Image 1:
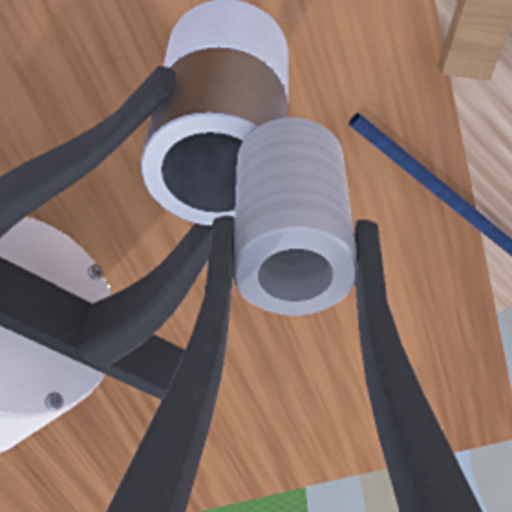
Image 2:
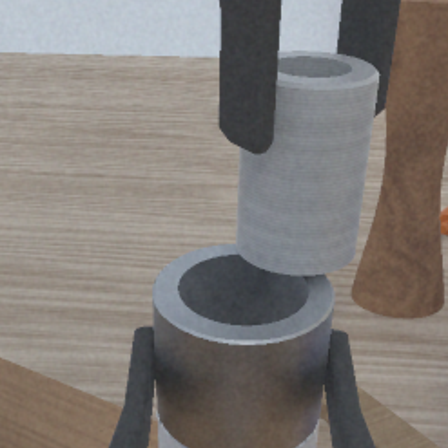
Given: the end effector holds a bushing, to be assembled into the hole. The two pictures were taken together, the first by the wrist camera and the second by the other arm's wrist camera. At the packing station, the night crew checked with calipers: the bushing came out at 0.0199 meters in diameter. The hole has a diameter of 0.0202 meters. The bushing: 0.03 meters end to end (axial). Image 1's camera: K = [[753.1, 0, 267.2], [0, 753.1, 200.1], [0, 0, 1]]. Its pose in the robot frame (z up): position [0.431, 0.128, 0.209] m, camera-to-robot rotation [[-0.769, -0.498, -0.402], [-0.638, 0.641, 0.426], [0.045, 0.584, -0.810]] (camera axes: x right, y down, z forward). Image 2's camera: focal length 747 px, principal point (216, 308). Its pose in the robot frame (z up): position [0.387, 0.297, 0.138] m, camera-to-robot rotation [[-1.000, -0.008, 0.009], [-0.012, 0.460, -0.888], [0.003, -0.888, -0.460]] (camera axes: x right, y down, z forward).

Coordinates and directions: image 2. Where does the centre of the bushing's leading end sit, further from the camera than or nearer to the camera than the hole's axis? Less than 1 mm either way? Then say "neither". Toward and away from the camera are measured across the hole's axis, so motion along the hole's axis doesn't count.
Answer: further
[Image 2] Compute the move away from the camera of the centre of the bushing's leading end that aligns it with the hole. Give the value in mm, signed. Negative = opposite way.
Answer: -12.9
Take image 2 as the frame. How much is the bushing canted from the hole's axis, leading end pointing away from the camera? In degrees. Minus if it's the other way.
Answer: -2
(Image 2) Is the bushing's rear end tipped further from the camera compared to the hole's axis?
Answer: yes
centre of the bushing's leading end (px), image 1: (290, 162)
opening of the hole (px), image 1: (213, 174)
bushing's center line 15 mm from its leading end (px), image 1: (292, 214)
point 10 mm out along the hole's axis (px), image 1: (209, 209)
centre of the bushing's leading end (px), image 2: (295, 246)
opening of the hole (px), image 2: (243, 287)
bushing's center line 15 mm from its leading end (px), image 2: (302, 161)
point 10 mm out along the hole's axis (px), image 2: (245, 230)
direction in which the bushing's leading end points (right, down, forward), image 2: [-0.02, 0.84, 0.54]
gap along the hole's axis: 0.5 mm
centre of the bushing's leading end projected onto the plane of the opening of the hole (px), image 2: (295, 248)
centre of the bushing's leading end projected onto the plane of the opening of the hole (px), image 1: (290, 160)
